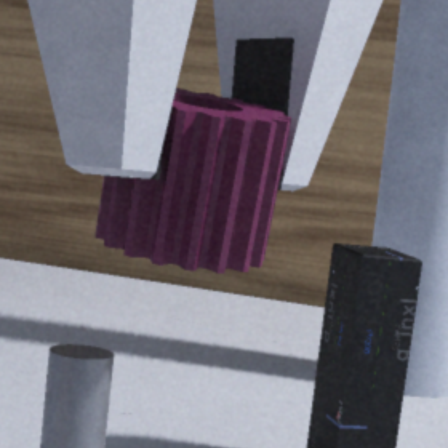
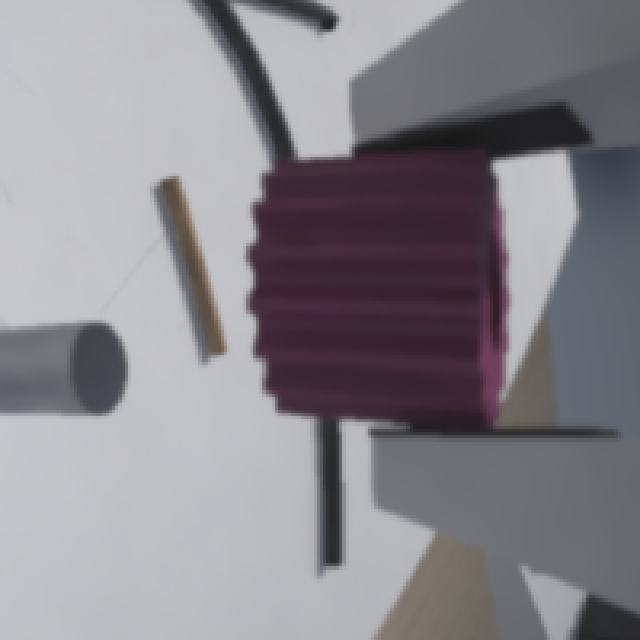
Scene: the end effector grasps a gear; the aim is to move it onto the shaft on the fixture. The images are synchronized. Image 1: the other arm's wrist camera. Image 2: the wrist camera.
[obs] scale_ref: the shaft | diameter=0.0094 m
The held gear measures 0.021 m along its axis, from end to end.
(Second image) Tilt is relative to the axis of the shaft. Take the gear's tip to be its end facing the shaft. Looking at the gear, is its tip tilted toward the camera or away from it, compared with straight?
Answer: toward

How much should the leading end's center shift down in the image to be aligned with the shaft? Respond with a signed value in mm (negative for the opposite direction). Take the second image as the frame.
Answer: 6.7

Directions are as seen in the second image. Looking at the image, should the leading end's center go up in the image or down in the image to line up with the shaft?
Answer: Down

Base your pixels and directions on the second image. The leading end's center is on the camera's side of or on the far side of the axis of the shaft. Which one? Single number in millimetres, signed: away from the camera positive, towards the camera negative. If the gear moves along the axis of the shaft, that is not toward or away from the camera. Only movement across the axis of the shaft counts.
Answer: 10.6

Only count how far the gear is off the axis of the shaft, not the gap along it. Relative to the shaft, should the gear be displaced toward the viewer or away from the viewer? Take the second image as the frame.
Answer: Toward the viewer

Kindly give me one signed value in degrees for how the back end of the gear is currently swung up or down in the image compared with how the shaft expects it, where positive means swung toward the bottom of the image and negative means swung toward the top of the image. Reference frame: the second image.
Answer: +3.9°

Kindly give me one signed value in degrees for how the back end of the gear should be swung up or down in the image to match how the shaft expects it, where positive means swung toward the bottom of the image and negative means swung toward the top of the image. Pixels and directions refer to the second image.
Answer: -3.9°
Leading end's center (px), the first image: (179,246)
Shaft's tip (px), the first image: (81,351)
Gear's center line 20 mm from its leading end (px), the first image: (203,107)
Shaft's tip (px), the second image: (99,368)
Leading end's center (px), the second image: (291,288)
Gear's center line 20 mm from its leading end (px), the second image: (488,292)
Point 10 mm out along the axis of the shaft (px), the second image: (181,366)
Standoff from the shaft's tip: 17.0 mm
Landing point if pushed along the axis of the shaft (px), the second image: (154,299)
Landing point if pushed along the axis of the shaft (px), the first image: (167,362)
